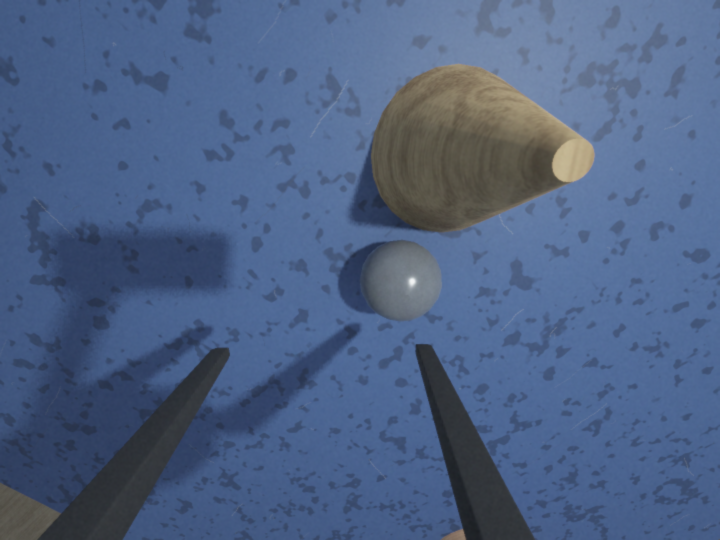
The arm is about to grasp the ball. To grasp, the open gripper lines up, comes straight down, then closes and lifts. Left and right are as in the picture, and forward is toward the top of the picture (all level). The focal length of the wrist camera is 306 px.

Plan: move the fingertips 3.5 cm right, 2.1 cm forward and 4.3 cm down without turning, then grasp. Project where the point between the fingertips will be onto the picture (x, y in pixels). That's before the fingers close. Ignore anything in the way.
[396, 266]

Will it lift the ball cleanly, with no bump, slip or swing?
Yes.
